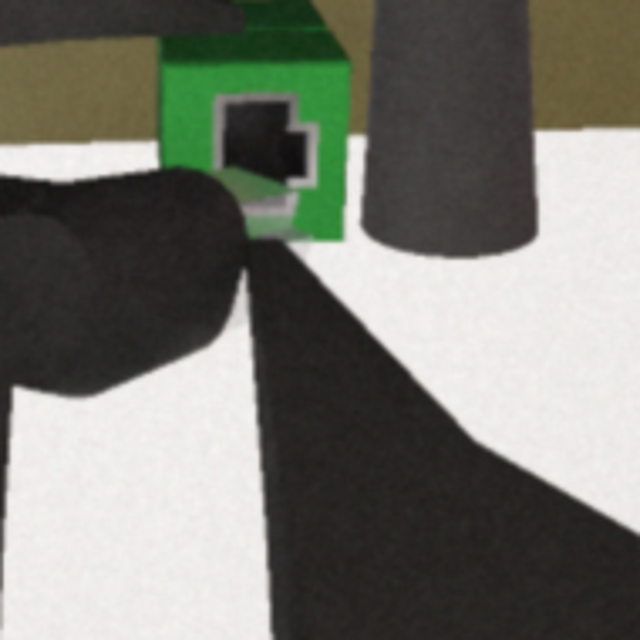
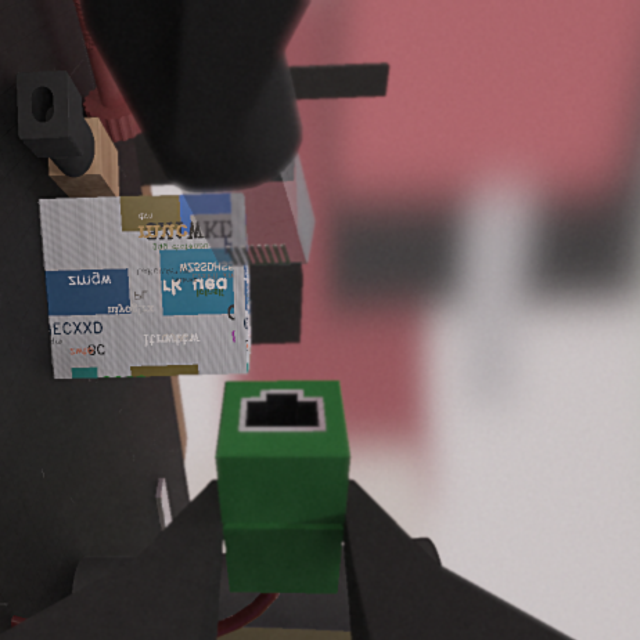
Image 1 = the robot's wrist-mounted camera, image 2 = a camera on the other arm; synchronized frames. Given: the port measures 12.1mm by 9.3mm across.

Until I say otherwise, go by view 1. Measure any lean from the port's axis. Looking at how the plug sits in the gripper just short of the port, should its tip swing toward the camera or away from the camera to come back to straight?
Its tip should swing 21.1° toward the camera.
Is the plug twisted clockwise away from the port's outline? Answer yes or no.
Yes
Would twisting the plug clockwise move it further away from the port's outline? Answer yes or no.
Yes
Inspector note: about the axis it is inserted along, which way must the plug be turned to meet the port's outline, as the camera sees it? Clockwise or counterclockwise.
counterclockwise
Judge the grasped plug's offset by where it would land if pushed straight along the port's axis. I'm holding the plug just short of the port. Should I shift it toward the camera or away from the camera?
I should shift it away from the camera.
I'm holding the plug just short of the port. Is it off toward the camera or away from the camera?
It's off toward the camera.
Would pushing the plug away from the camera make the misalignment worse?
No
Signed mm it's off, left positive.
3 mm
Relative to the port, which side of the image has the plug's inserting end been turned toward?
Right
